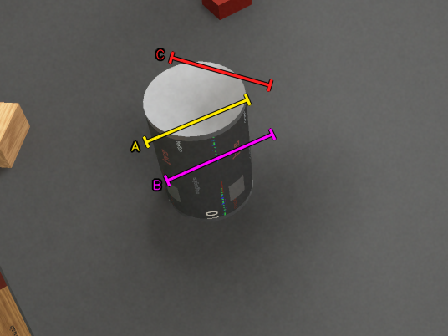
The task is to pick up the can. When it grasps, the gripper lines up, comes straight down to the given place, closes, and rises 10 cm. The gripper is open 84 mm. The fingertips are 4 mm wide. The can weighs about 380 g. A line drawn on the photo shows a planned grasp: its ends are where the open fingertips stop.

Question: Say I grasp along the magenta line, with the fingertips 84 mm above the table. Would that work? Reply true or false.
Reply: false
